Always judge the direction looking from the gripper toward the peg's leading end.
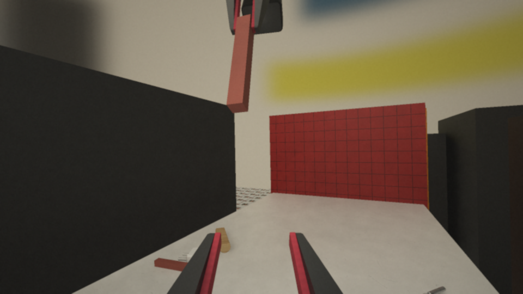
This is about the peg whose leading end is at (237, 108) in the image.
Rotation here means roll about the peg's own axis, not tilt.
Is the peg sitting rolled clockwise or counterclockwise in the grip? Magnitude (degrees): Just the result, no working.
6° clockwise
